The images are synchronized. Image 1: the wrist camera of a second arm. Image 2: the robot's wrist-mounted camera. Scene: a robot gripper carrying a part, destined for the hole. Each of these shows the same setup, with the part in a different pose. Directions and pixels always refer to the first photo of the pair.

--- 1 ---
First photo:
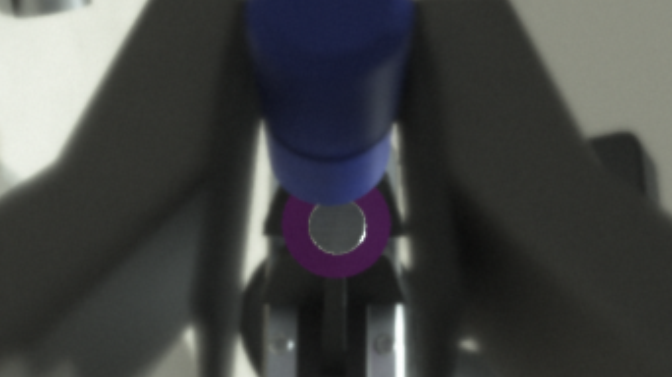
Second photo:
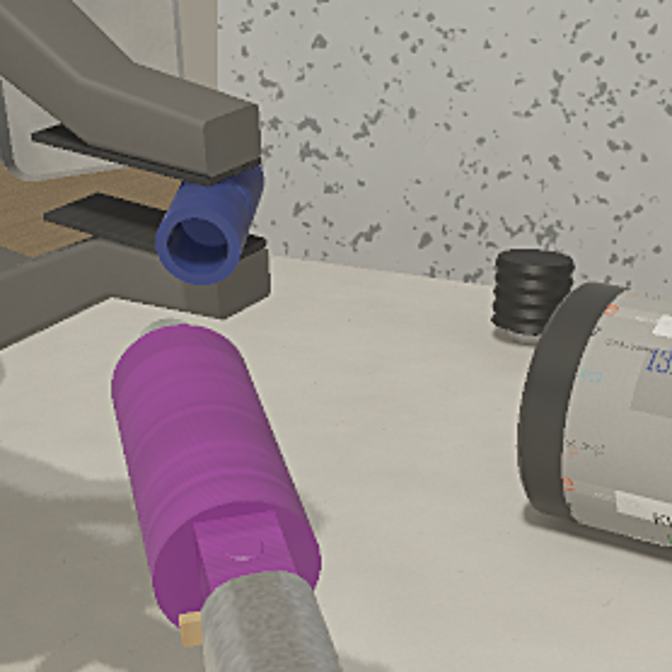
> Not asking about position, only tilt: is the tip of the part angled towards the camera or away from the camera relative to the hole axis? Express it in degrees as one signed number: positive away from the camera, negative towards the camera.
-18

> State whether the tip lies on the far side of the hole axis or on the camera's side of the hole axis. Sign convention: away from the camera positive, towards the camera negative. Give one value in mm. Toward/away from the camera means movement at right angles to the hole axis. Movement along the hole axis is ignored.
1.8

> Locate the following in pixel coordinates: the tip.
[337, 225]

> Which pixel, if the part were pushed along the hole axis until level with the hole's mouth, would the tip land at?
[341, 127]

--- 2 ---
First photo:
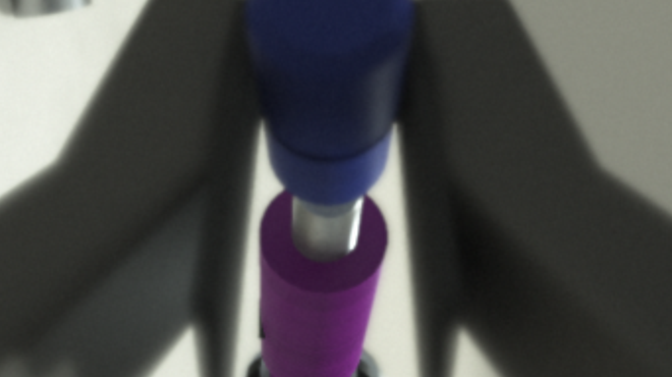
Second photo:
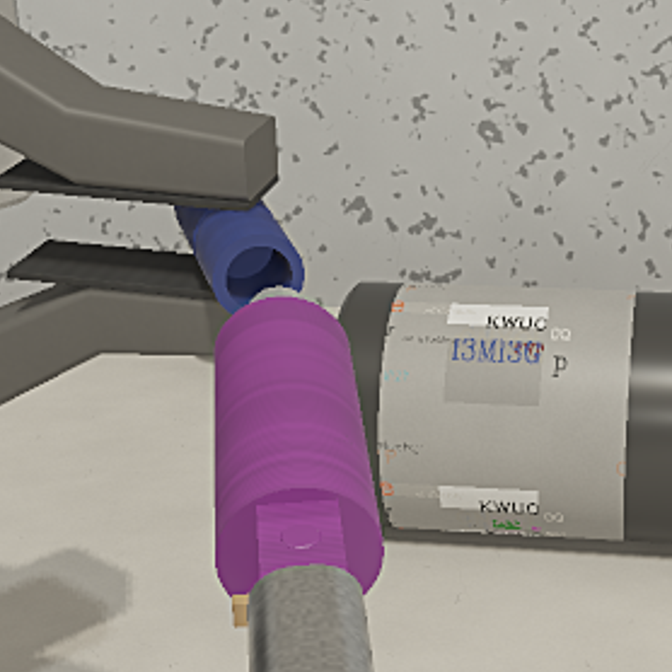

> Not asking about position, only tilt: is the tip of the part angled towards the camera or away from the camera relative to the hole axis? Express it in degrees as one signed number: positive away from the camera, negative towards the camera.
11

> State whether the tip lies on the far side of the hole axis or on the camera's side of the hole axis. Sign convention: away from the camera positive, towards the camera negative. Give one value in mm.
-0.2

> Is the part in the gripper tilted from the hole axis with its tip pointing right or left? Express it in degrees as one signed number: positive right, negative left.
3

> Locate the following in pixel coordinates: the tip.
[328, 188]

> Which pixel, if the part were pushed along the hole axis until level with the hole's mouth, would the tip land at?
[329, 150]

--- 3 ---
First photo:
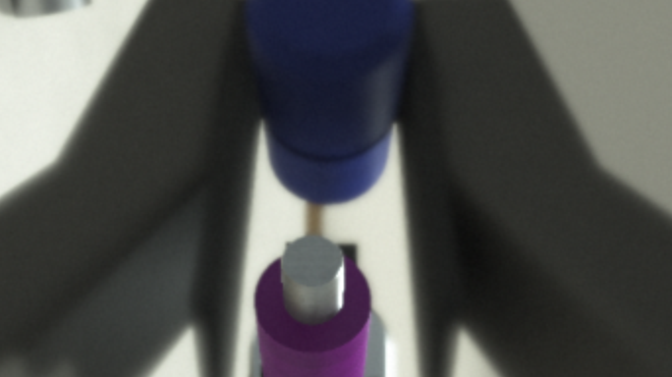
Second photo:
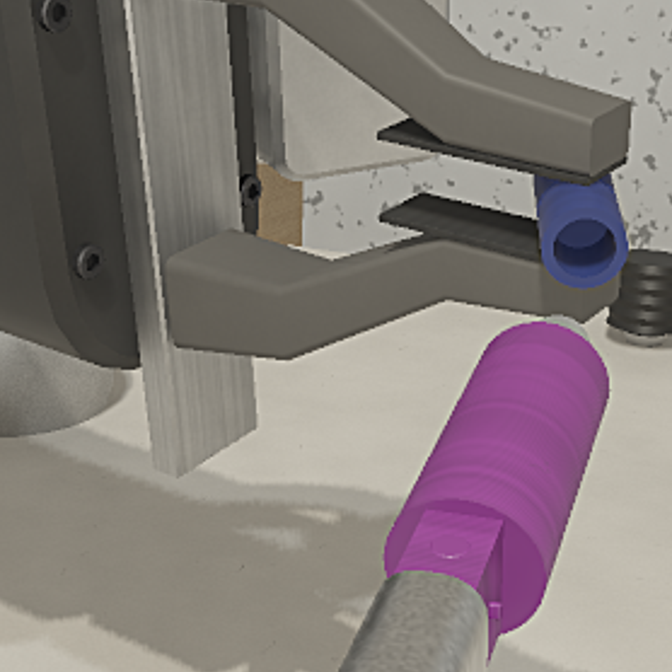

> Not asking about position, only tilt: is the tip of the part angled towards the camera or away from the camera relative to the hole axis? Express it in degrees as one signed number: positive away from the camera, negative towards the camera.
14

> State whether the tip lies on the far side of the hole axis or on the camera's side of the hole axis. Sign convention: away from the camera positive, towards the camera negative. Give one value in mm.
-3.9

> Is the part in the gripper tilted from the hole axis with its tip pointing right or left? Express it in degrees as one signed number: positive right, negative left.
1

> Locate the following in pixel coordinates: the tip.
[312, 260]

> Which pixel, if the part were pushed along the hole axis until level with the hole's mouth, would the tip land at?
[309, 193]

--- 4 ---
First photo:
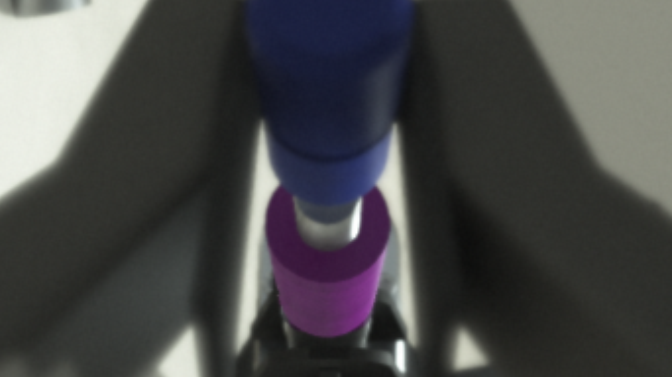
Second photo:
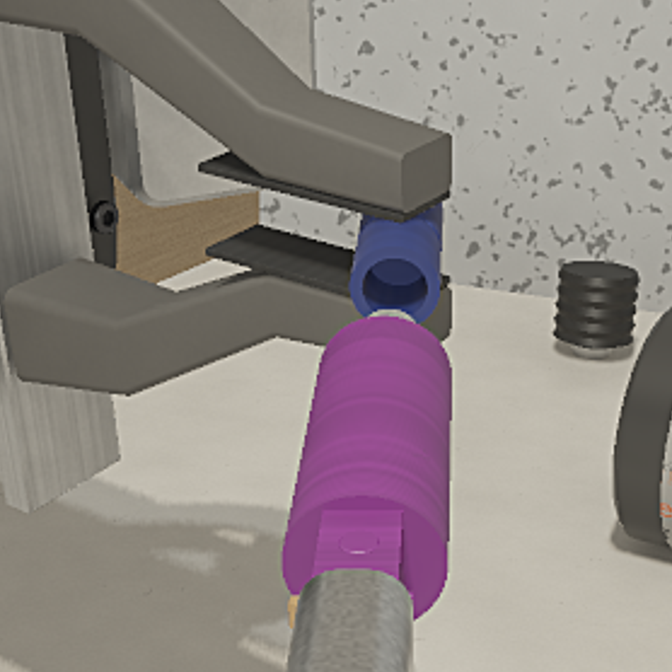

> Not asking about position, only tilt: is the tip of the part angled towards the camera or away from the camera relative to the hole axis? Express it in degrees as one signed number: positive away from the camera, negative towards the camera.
0

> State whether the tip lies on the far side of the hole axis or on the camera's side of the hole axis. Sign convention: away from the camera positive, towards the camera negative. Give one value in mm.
0.0

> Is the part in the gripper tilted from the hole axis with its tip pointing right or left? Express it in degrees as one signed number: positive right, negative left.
0

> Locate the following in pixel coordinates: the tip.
[327, 193]

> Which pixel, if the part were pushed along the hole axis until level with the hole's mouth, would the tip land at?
[328, 148]
